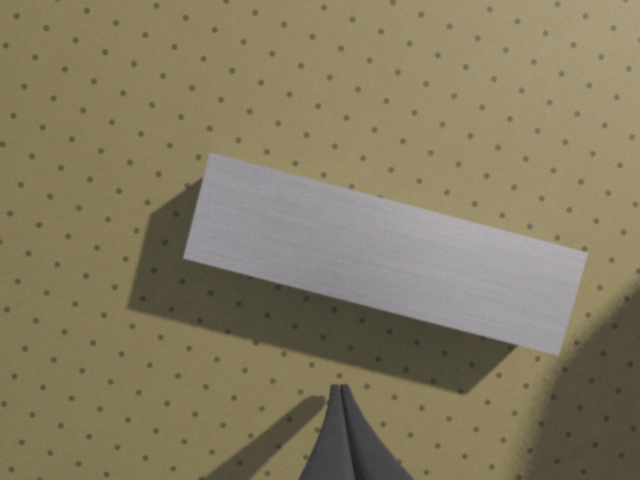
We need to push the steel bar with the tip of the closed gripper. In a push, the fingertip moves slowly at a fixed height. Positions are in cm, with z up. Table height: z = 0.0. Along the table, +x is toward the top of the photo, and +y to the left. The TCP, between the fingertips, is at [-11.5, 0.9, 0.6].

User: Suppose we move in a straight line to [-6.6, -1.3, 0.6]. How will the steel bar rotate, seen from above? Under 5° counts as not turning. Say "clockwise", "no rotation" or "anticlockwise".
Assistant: anticlockwise

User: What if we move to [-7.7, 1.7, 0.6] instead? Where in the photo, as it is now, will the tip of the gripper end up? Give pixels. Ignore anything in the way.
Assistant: [314, 280]

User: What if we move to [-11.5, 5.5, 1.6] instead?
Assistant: [196, 402]

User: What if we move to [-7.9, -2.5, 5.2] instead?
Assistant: [494, 314]
